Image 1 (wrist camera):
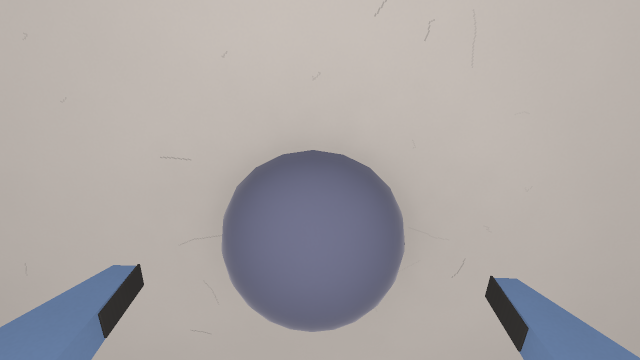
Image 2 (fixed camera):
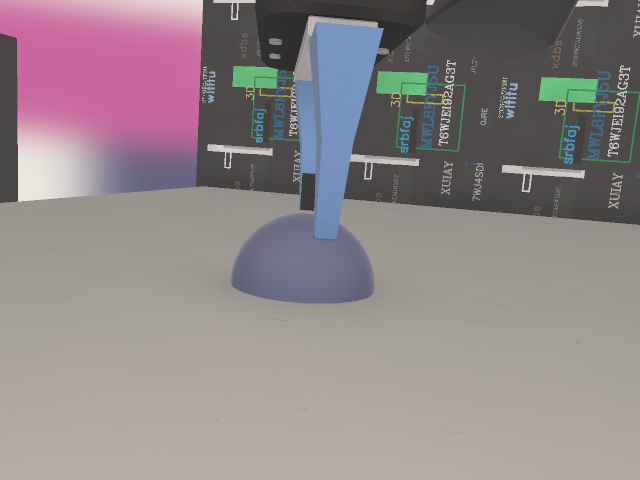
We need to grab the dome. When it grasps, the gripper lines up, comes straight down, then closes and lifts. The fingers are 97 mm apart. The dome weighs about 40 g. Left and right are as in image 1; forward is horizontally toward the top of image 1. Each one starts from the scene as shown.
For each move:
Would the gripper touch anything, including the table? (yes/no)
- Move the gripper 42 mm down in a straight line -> yes
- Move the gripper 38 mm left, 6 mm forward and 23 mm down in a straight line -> yes
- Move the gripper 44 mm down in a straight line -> yes
